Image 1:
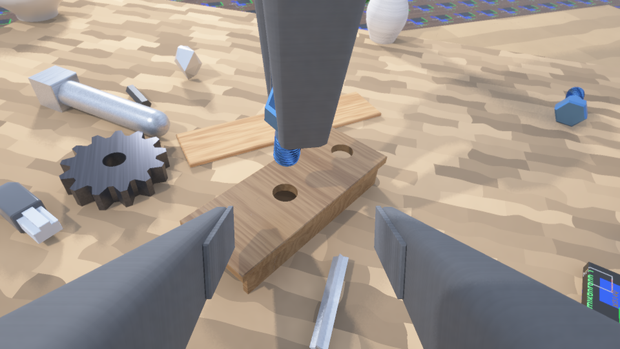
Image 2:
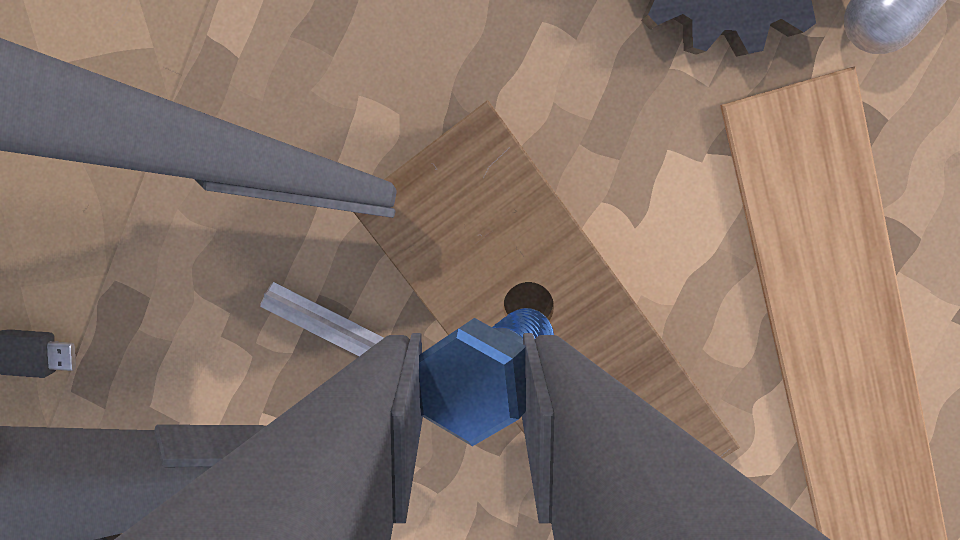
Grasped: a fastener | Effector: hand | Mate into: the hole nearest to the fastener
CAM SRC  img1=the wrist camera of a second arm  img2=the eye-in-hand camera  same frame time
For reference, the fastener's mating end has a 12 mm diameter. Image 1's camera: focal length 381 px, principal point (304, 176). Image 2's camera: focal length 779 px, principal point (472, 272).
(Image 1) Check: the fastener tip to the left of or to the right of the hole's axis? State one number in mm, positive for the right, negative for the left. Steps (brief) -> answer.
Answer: Tip at (286, 156), hole at (285, 192)
Gap along the axis ≈ 23.1 mm
Pushed straight in, it lands at (285, 192)
Its miss has a component of 0.1 px to the right
Scale that way ≈ 2.04 px/mm
Offset = 0.1 / 2.04 = 0.0 mm
So: 0.0
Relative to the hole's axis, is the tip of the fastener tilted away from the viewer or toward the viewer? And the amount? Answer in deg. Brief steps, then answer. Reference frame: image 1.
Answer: If it were straight, the fastener would be seen about 50° from end-on
It's seen about 33° from end-on
Its rear end leans 50 - 33 = 17° toward the viewer, so its tip points away from the viewer
So: away, 17°
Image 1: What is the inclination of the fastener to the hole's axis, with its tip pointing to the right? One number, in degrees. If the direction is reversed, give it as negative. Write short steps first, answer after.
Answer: Tip at (286, 156)
10 mm back along its center line: (288, 143)
If it were straight, that would be at (286, 138)
The difference has a component of 1.3 px to the right
At about 2.33 px/mm, that's 1.3 / 2.33 = 0.6 mm
Its rear end leans asin(0.6 / 10) = 3° that way, so its tip points to the left
So: -3
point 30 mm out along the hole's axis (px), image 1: (286, 143)
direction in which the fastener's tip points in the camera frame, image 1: [-0.11, 0.50, 0.86]
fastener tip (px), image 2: (528, 333)
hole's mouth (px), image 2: (528, 306)
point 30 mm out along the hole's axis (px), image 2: (528, 342)
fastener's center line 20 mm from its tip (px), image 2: (497, 360)
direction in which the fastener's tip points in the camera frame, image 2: [0.37, -0.19, 0.91]
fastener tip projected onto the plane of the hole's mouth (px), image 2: (528, 306)
